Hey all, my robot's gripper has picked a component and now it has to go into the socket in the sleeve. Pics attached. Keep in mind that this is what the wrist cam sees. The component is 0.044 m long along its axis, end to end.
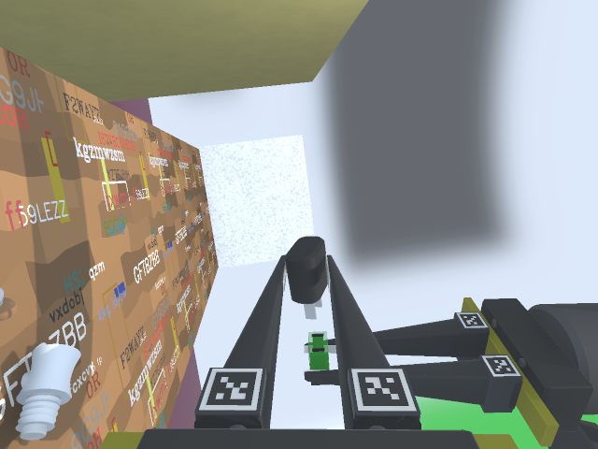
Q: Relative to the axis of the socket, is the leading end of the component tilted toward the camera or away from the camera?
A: Toward
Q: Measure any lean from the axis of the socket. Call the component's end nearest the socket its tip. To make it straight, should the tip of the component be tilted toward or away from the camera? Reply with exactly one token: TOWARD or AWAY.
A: AWAY
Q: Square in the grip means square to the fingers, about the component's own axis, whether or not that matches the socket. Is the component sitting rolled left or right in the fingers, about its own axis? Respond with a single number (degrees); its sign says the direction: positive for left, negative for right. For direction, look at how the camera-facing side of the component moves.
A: +18
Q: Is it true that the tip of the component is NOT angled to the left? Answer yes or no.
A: yes
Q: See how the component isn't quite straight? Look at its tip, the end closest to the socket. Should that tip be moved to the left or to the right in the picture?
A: Left
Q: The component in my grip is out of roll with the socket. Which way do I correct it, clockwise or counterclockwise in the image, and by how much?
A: Counterclockwise, by 18°.
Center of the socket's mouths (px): (317, 342)
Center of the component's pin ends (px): (314, 312)
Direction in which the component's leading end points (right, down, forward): [0.14, 0.93, 0.34]
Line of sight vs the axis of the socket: 47°
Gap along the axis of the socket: 22.0 mm
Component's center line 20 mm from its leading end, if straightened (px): (312, 285)
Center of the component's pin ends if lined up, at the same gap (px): (316, 314)
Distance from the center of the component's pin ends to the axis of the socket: 1.8 mm
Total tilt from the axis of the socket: 6°
